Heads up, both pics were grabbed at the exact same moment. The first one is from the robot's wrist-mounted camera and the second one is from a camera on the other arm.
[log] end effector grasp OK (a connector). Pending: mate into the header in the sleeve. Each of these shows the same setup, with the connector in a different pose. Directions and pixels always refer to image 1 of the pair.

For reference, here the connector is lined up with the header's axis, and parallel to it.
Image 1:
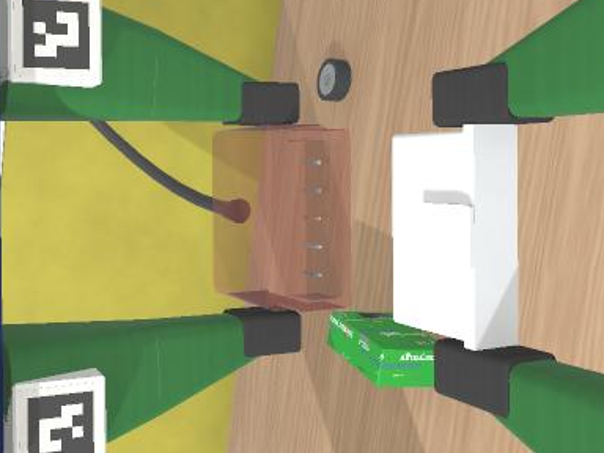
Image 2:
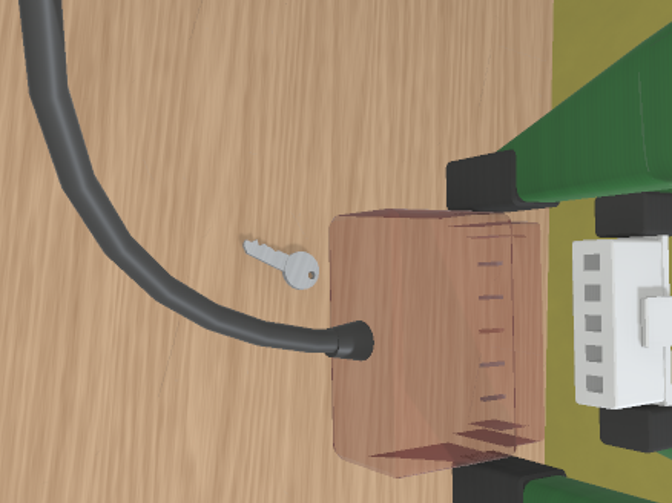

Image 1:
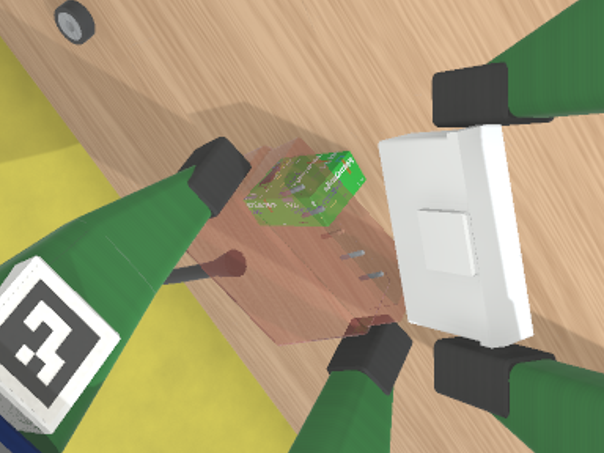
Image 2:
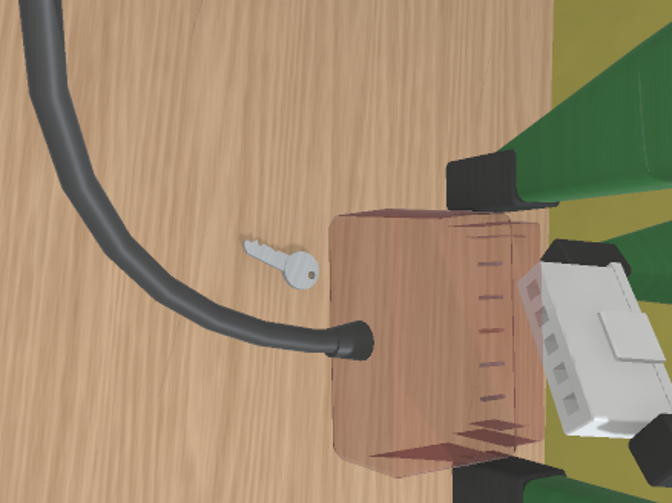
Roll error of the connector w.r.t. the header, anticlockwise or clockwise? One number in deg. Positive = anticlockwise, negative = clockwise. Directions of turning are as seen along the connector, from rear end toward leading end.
-31.4
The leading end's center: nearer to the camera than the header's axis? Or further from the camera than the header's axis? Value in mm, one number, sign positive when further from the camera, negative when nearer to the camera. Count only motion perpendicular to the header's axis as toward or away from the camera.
1.8
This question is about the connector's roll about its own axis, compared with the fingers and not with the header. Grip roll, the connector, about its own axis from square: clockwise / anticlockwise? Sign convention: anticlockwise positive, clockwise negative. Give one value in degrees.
11.5
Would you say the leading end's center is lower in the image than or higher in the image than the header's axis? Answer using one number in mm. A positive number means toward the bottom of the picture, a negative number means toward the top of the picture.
2.9
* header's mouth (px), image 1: (349, 229)
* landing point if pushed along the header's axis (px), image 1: (360, 241)

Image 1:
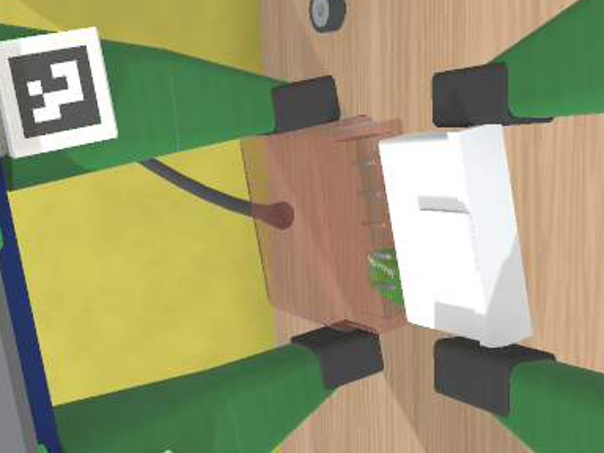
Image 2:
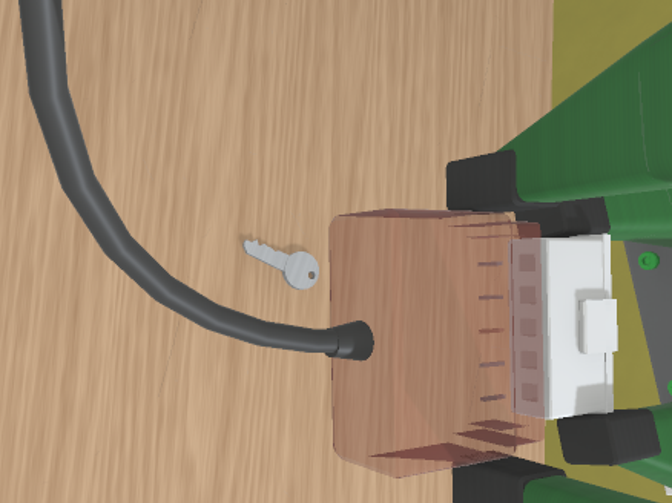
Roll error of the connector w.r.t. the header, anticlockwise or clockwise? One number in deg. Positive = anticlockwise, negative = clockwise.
0.0
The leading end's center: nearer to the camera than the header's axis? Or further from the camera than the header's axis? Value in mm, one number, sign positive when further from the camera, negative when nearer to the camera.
-0.1
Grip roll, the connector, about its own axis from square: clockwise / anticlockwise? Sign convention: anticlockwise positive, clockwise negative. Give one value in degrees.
11.3
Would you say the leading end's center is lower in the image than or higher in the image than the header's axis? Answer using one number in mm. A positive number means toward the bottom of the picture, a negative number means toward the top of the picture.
-0.1
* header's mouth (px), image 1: (389, 226)
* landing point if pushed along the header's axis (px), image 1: (389, 225)

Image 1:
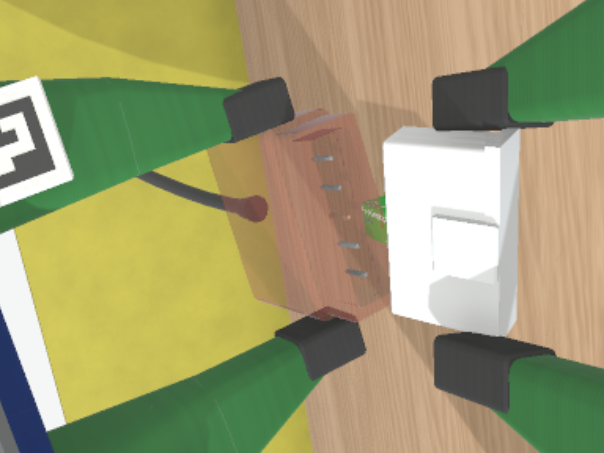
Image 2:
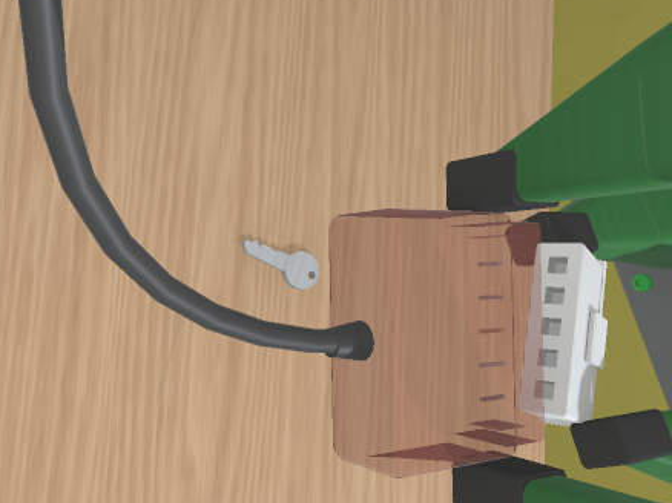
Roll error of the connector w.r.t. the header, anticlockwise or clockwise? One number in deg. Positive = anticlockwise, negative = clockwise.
0.3
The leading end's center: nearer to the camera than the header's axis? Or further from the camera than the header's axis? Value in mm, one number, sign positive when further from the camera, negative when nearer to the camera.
-0.2
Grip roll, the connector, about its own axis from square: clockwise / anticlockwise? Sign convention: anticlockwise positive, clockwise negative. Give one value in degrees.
21.1
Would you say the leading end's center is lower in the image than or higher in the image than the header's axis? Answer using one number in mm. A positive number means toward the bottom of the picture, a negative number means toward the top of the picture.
0.1
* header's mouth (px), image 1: (354, 217)
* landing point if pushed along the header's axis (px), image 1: (353, 218)

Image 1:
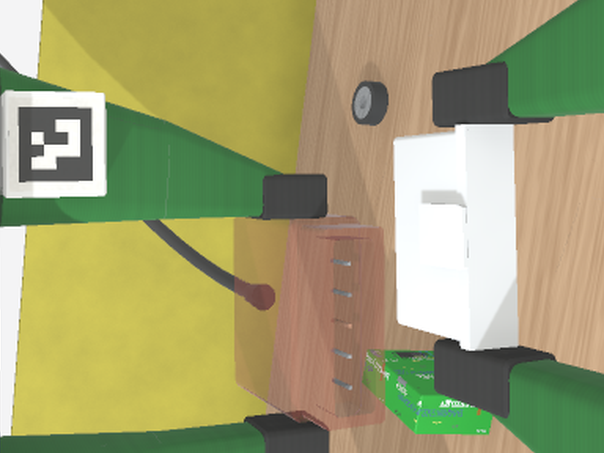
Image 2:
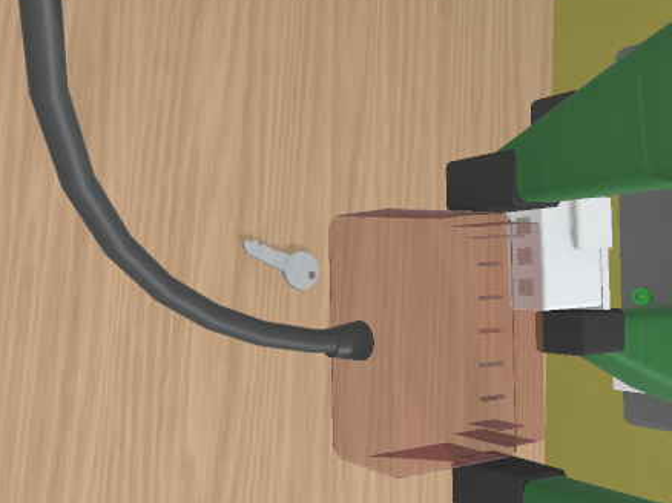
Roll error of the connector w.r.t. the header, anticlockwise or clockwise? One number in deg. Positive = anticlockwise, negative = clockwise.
0.0
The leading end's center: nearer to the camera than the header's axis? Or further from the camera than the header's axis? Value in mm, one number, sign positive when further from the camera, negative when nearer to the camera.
0.0
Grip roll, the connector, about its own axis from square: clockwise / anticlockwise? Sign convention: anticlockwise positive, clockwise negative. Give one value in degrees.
0.0
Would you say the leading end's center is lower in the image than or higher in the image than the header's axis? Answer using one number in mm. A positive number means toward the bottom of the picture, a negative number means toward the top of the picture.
-20.0
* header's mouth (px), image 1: (354, 327)
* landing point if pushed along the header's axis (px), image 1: (374, 225)
